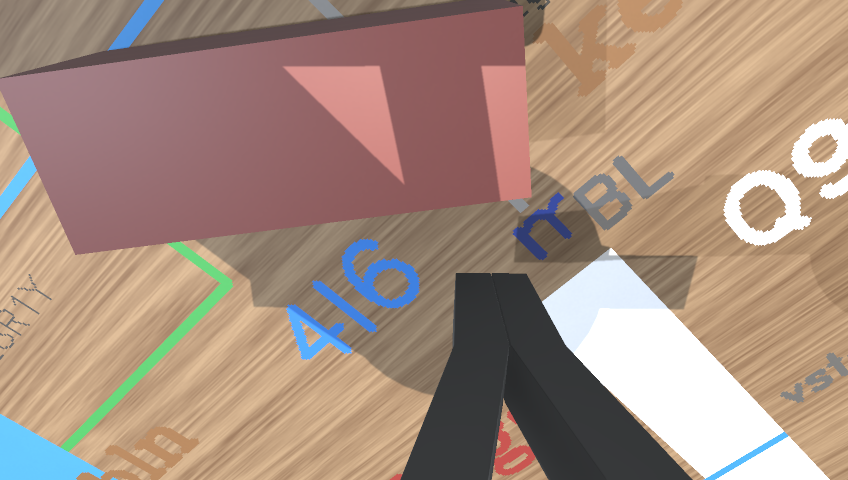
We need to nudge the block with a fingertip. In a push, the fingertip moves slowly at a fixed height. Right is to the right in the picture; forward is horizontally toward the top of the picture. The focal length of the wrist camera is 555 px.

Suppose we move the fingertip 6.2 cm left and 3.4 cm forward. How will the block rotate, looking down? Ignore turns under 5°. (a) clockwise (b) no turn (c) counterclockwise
a

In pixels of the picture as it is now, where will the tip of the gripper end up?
(148, 139)

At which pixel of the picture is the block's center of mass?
(297, 117)

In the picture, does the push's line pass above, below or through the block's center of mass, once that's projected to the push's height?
Below it
